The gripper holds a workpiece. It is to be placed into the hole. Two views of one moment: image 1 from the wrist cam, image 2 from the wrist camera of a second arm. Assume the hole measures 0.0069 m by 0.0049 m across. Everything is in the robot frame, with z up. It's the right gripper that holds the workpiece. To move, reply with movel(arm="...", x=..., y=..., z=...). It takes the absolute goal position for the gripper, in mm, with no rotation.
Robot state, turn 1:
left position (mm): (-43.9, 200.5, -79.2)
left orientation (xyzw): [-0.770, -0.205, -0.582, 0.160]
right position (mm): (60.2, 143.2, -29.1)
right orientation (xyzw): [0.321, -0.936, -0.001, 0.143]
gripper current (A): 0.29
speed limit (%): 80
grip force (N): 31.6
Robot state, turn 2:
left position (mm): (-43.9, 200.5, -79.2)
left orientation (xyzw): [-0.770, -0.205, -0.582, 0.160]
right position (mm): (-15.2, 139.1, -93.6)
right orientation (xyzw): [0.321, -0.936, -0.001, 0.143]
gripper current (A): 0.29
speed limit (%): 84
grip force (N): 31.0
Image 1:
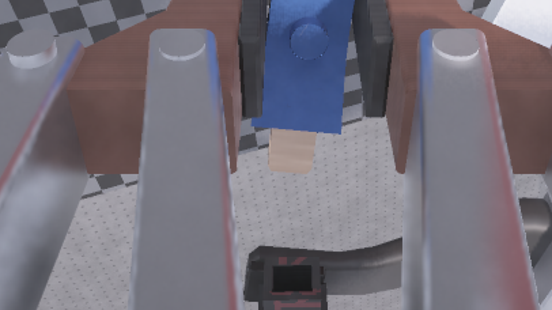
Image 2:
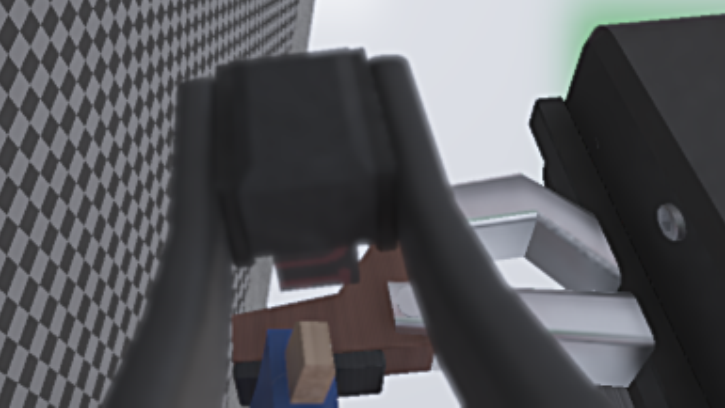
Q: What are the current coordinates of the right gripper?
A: (-15.2, 139.1, -93.6)

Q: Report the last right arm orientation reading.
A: [0.321, -0.936, -0.001, 0.143]
